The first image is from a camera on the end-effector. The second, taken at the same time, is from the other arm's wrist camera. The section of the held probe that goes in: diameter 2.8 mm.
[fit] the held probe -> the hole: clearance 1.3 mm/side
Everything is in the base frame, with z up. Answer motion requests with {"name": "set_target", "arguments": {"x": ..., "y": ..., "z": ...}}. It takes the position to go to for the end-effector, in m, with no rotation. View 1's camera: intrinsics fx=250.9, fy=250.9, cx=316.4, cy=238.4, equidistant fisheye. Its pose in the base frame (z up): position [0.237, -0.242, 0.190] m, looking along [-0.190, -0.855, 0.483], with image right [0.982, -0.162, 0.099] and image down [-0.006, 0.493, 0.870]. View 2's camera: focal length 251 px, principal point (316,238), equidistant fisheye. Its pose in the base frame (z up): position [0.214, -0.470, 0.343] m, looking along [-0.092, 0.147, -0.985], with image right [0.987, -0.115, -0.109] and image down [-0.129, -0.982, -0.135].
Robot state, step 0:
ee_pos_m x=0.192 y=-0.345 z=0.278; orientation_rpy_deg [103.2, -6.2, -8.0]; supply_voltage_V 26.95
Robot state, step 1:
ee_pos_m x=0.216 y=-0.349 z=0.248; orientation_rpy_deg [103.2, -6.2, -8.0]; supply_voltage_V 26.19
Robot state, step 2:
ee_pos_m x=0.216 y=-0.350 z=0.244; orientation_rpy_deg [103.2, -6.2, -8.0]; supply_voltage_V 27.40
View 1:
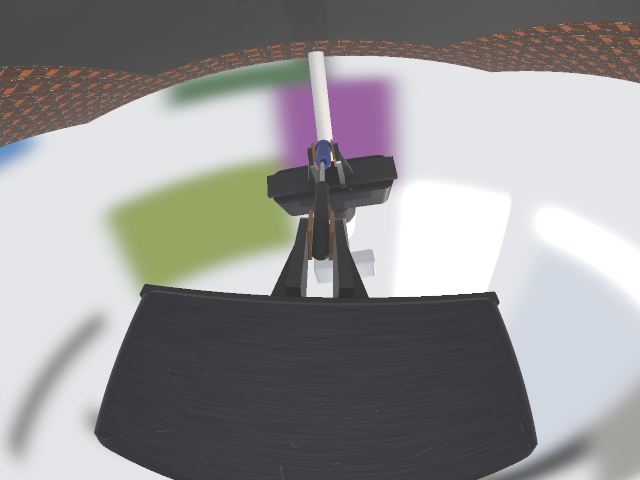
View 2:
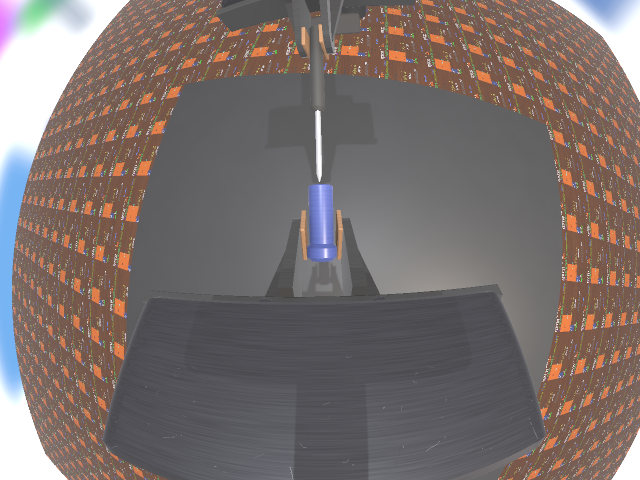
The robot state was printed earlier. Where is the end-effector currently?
x=0.216 y=-0.350 z=0.244
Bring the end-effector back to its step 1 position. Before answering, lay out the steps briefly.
Now at x=0.216 y=-0.350 z=0.244
Move by x=0.000 y=0.001 z=0.004
x: 0.216 + 0.000 = 0.216
y: -0.350 + 0.001 = -0.349
z: 0.244 + 0.004 = 0.248
=> {"name": "set_target", "arguments": {"x": 0.216, "y": -0.349, "z": 0.248}}
